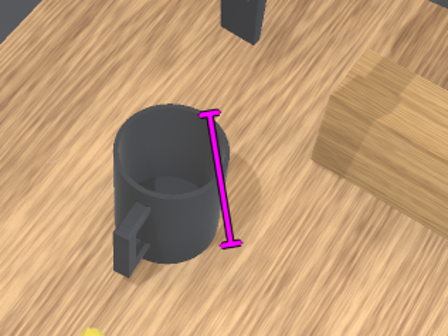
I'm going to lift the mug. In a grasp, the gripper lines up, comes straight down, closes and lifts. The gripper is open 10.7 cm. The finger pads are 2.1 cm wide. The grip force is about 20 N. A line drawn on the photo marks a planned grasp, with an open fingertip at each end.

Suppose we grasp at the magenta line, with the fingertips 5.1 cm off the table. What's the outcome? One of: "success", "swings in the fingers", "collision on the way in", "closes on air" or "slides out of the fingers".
slides out of the fingers
